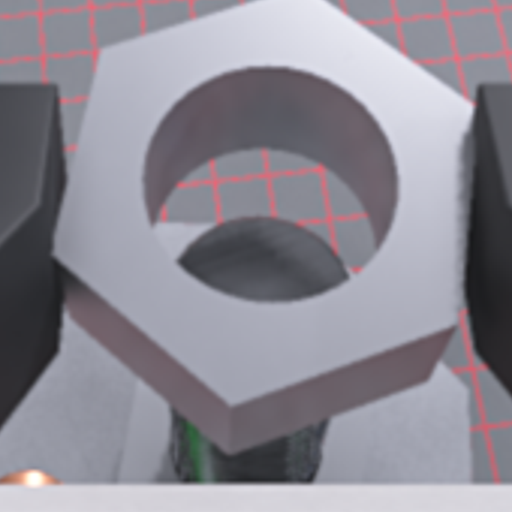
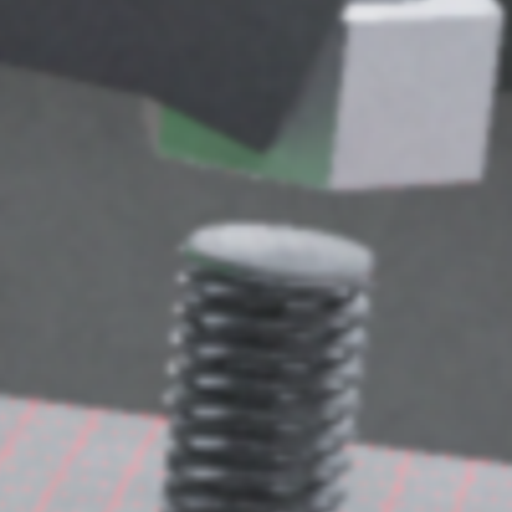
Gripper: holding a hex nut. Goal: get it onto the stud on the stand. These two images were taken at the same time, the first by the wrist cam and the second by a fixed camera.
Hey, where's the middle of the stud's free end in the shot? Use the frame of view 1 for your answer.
(259,305)
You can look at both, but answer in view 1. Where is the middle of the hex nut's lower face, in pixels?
(263,252)
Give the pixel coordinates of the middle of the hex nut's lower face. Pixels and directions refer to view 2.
(308,148)
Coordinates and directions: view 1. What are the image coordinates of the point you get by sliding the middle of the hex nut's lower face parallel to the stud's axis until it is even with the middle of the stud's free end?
(259,290)
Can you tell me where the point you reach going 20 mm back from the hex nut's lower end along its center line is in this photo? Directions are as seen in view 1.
(270,180)
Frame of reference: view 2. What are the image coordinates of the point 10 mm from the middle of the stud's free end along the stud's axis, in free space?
(289,168)
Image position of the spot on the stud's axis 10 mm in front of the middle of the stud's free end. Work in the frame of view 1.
(262,277)
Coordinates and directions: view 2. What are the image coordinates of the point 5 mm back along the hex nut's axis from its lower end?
(312,108)
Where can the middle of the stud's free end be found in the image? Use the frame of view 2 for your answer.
(280,248)
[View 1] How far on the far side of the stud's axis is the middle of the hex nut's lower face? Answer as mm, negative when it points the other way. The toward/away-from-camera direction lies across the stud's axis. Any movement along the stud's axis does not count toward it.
1.9
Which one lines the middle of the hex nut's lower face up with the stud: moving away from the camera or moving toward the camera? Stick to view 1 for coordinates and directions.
toward
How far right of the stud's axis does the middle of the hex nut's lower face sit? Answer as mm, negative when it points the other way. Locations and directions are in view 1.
-0.2
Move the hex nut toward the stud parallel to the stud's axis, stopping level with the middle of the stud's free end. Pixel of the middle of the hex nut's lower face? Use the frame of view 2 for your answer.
(295,250)
